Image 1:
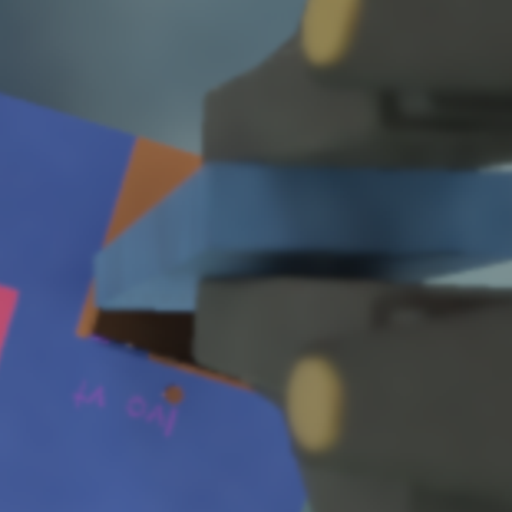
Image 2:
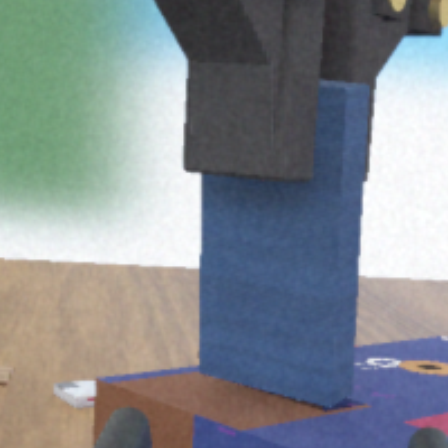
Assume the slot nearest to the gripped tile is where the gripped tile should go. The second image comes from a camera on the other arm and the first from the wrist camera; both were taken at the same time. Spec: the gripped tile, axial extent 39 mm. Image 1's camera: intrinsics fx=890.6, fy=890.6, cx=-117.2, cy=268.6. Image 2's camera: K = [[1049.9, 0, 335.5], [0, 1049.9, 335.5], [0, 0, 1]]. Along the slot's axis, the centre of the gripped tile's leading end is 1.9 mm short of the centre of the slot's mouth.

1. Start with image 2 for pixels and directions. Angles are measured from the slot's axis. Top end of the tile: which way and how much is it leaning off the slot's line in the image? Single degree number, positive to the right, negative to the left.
-2°
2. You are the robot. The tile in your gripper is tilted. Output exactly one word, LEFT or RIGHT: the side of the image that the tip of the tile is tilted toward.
RIGHT
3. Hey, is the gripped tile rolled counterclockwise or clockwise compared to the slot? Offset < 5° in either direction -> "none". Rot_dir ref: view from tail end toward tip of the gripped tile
counterclockwise
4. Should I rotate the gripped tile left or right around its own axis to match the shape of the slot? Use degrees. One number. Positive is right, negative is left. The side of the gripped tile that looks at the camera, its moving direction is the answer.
-15
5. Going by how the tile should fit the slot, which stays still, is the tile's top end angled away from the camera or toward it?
The top end is angled 9 degrees toward the camera.
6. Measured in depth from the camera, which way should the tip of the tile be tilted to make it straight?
Toward the camera
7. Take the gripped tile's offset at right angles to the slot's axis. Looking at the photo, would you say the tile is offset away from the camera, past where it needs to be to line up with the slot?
No
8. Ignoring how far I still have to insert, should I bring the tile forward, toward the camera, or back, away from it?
I should bring it back.
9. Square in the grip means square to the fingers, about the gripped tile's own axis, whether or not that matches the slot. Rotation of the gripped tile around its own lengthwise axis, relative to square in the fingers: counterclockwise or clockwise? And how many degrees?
0°
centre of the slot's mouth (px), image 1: x=191, y=335
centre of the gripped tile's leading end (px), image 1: x=188, y=284
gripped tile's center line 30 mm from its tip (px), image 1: x=307, y=233
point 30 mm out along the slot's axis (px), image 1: x=329, y=371
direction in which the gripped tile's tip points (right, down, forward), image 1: [0.05, 0.14, 0.99]
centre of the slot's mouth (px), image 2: x=287, y=389
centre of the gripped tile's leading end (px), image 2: x=274, y=384
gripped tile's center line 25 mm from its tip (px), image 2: x=280, y=193
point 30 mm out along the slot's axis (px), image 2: x=303, y=165
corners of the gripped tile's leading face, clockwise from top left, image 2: x=199, y=374, x=224, y=361, x=352, y=394, x=330, y=408
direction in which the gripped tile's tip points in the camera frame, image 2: [-0.05, 0.94, 0.33]
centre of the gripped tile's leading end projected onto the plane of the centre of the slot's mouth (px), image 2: x=273, y=398
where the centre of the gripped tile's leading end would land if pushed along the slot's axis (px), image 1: x=182, y=284
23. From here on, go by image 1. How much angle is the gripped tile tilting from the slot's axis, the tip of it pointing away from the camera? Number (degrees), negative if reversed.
4
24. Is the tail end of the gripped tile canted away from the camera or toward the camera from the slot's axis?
toward
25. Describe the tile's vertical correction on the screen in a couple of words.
Move it down
